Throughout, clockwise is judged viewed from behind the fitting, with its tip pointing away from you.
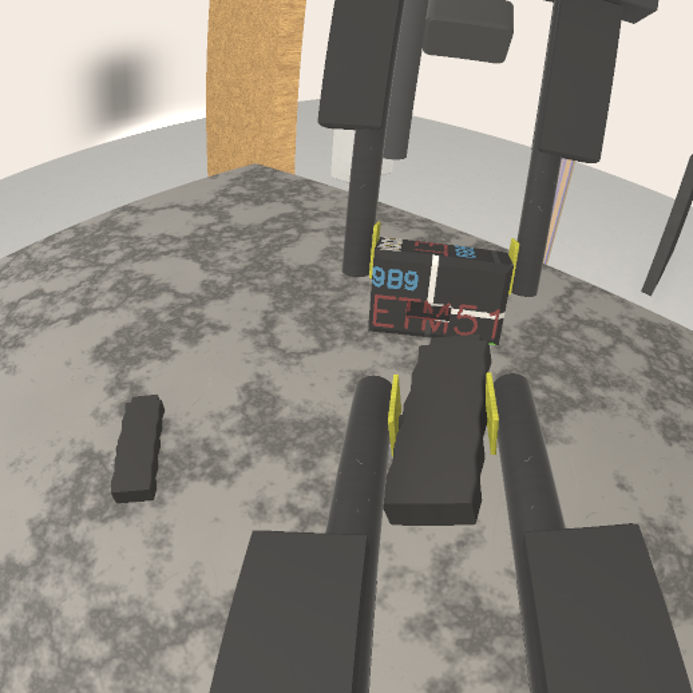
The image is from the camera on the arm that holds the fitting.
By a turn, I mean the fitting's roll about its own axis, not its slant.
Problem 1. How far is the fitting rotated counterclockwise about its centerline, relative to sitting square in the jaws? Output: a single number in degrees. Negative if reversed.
10
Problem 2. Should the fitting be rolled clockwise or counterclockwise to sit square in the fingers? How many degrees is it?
10° clockwise
